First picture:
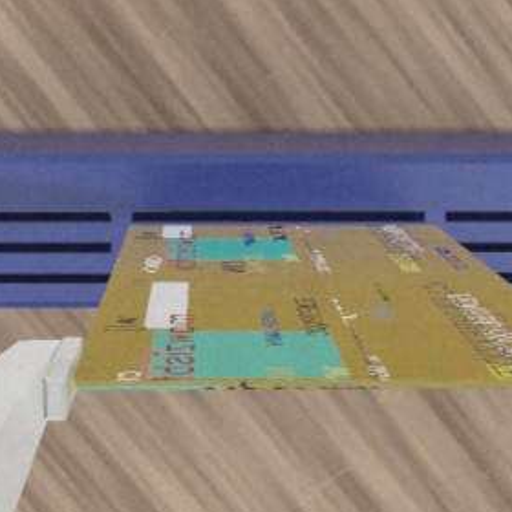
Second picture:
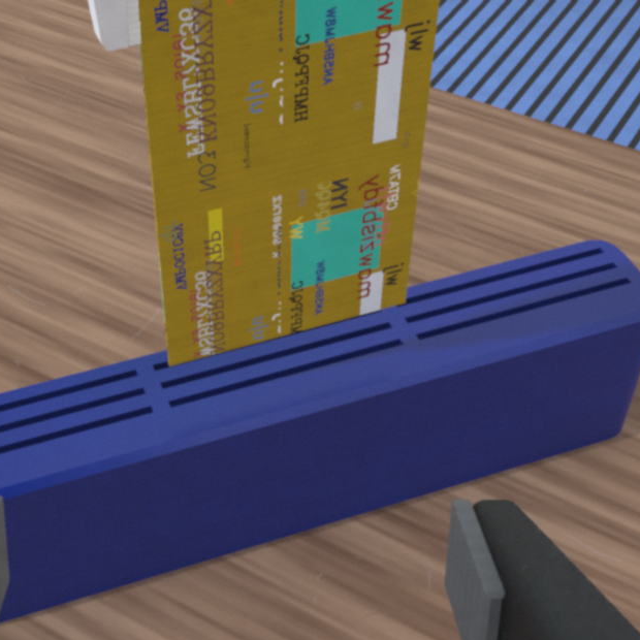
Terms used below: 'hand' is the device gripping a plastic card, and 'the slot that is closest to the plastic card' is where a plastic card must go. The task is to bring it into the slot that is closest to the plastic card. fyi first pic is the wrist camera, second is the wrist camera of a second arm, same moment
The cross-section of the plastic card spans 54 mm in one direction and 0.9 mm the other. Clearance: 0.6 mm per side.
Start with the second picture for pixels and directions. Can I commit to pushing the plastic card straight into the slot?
Yes. It's lined up and straight, so push it straight in.
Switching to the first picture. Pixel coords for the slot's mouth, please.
[278, 216]
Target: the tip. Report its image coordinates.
[282, 227]
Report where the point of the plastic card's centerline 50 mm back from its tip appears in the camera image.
[312, 295]
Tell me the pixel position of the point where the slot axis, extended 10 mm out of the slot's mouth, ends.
[282, 226]
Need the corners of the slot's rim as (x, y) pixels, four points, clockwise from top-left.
[133, 211], [423, 211], [423, 222], [133, 222]
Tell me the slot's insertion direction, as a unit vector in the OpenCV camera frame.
[-0.01, -0.12, 0.99]
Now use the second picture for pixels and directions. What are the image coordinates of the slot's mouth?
[288, 372]
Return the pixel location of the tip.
[289, 333]
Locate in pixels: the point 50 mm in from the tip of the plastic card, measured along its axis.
[292, 136]
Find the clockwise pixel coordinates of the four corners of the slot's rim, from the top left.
[169, 400], [398, 339], [402, 344], [172, 407]
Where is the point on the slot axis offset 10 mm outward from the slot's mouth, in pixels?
[289, 339]
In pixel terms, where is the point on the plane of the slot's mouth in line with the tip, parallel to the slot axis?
[288, 372]
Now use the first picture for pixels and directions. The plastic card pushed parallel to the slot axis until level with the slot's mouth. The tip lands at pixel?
[278, 216]
